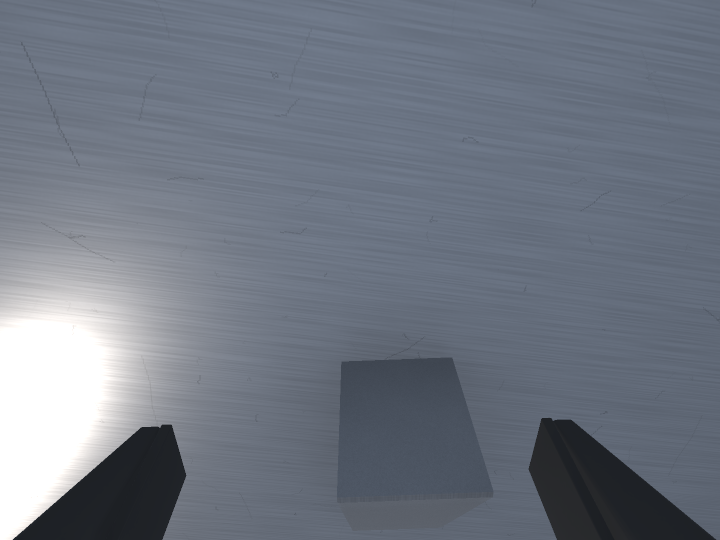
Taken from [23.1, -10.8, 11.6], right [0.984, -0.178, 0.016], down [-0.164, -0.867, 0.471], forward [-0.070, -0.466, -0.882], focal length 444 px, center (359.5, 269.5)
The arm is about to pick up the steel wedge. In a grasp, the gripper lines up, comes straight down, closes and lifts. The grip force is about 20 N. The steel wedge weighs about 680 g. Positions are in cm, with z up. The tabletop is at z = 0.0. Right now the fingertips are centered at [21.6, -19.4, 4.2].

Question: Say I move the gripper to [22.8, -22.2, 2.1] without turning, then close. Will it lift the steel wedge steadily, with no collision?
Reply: Yes.

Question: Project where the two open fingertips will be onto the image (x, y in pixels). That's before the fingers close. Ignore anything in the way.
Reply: [275, 447] and [549, 442]

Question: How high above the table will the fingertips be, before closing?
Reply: 2.1 cm

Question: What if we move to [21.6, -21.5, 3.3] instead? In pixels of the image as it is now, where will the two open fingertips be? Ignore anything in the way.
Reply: [218, 471] and [521, 465]
